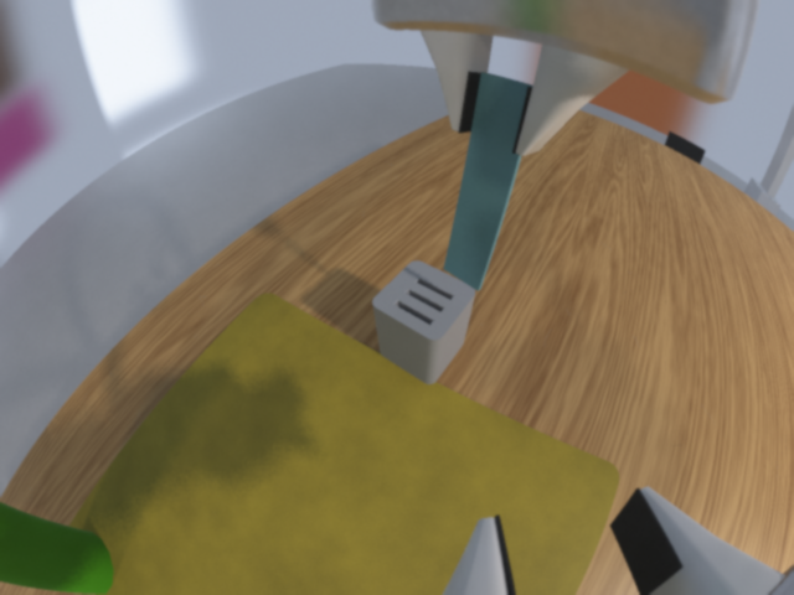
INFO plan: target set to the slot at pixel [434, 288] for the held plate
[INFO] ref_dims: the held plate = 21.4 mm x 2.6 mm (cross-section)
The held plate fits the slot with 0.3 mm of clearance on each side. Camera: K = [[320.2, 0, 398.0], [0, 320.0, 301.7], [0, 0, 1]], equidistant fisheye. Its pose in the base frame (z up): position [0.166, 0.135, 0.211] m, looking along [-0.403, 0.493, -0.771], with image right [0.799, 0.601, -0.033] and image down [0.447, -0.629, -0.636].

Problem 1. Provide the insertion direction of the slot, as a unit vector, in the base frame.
[0.00, 0.00, -1.00]

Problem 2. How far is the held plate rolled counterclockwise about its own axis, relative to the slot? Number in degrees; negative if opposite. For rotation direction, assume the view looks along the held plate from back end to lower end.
-7

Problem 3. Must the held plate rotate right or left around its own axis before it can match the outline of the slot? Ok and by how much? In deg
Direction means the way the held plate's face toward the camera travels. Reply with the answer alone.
Right, 7°

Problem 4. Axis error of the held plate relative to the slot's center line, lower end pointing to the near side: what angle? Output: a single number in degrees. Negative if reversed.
+5

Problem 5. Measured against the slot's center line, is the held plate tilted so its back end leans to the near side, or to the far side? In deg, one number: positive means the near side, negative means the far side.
-5

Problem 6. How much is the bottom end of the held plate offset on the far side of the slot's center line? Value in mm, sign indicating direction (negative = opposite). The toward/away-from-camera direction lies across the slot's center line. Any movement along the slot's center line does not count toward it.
-5

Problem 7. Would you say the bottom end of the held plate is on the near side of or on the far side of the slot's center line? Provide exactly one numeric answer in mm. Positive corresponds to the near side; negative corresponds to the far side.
+5

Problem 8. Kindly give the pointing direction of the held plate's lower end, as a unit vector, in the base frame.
[-0.04, -0.13, -0.99]

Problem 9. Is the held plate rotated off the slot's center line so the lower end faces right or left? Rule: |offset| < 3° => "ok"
Left

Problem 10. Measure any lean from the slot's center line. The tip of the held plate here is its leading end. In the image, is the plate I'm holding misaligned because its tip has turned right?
No
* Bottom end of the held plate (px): (461, 279)
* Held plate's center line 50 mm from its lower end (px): (485, 187)
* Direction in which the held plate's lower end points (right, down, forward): [-0.08, 0.69, 0.72]
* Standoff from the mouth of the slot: 15 mm
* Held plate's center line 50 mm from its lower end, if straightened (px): (474, 190)
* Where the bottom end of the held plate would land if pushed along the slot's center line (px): (458, 298)
